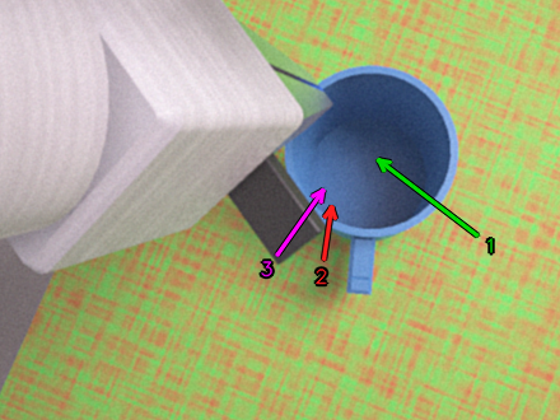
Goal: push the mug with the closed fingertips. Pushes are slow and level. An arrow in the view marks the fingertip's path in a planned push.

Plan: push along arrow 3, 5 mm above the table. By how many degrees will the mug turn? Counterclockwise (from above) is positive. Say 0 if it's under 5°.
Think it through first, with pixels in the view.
The push goes from (277, 254) to (322, 190).
In the view, it goes mostly up.
The center of mass is at (367, 178). Projected to the push's height, it's at (366, 186).
The push's line passes left of the center of mass.
Pushing up, left of the center of mass, turns it clockwise.
Answer: -10
